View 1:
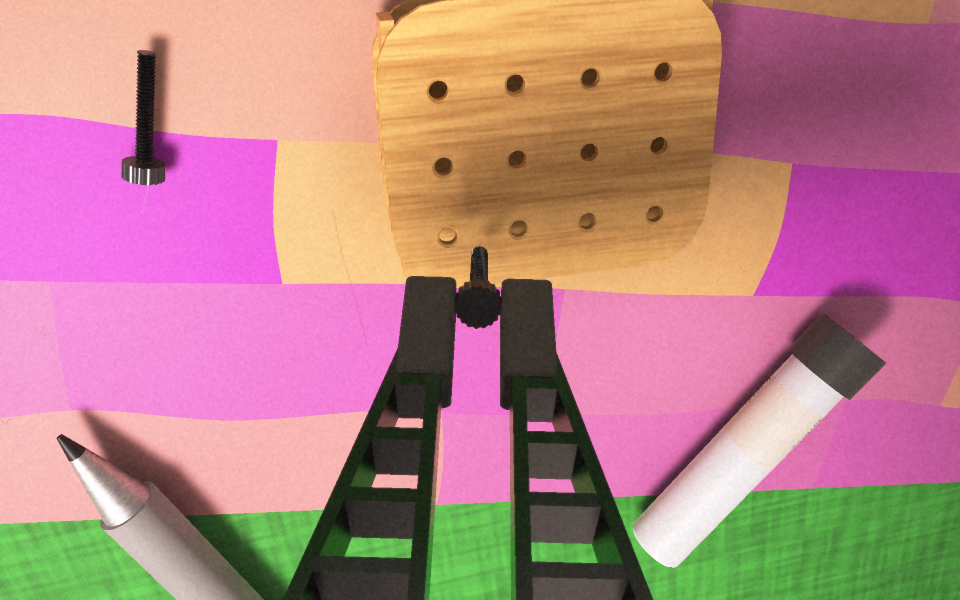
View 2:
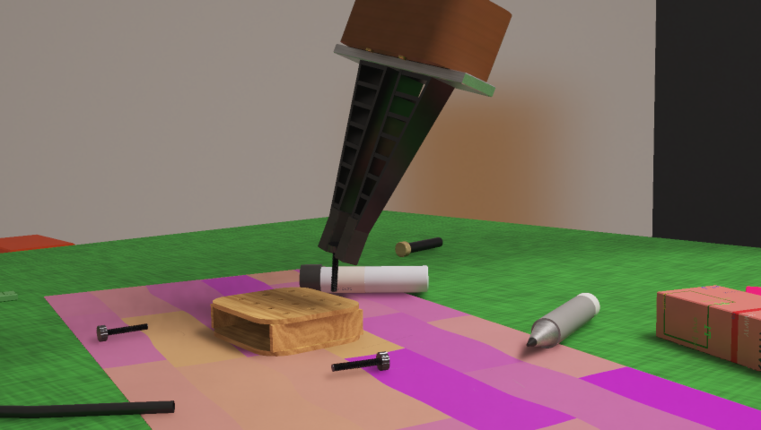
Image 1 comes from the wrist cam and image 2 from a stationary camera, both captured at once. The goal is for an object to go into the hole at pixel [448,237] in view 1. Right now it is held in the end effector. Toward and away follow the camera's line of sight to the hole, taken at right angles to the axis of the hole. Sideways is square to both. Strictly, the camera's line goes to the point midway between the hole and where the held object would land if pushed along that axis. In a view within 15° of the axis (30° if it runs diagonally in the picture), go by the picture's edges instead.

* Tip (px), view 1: (479, 253)
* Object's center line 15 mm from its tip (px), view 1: (478, 279)
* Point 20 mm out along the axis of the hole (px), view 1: (461, 271)
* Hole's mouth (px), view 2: (336, 304)
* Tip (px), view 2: (333, 291)
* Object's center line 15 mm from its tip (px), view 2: (335, 267)
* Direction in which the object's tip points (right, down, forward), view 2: [-0.07, 0.96, 0.28]
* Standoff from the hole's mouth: 6.6 mm
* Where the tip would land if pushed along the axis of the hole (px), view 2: (334, 301)
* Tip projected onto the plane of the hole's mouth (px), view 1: (474, 242)

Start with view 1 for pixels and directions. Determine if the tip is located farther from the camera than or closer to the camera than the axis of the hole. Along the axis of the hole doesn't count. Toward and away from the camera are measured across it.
Farther

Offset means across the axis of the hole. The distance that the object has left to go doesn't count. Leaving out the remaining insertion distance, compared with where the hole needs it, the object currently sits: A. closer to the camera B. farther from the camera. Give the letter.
B

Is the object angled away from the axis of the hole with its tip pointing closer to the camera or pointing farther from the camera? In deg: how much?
5.2 deg farther

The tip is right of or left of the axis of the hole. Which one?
Right

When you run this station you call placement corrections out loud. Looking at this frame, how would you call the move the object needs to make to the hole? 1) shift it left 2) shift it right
1

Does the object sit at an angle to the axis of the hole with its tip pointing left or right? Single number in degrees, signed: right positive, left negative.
9.7
